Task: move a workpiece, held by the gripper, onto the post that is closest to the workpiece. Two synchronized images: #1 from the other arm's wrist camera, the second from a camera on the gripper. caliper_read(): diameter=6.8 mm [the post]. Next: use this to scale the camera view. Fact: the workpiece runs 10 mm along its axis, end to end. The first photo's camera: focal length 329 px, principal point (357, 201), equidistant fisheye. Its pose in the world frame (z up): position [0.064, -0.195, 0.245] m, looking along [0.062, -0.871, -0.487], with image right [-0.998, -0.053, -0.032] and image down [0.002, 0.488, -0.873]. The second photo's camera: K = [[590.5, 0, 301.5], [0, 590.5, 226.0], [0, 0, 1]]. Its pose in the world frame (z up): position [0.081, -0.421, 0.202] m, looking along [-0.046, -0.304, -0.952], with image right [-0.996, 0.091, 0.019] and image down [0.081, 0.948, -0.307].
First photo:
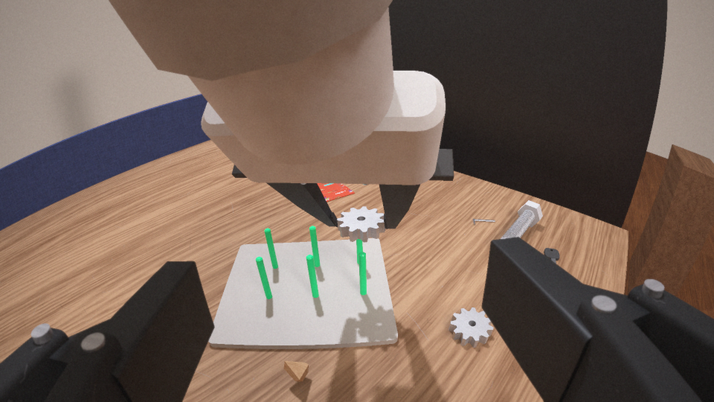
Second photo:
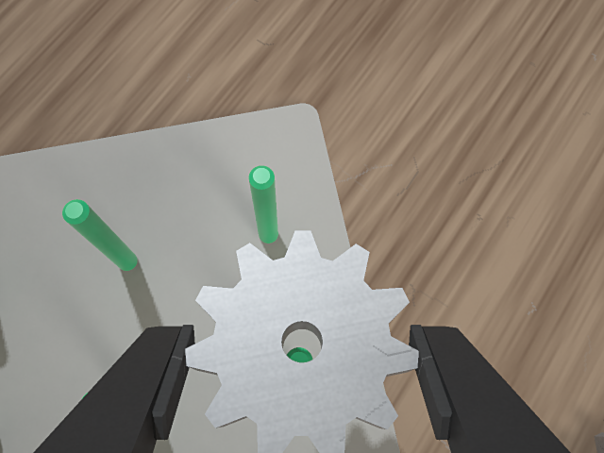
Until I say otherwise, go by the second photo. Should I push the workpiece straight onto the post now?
Yes. It's lined up and straight, so push it straight on.
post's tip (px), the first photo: (362, 253)
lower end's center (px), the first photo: (361, 228)
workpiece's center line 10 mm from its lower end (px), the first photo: (361, 218)
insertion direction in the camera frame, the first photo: [0.03, 0.87, 0.49]
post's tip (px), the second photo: (299, 361)
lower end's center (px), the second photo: (302, 348)
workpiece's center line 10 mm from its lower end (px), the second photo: (302, 341)
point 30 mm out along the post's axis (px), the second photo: (301, 347)
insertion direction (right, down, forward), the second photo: [-0.02, 0.31, 0.95]
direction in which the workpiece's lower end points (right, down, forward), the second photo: [0.00, 0.31, 0.95]
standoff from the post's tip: 27.0 mm
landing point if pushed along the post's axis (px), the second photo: (299, 360)
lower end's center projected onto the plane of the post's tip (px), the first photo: (362, 253)
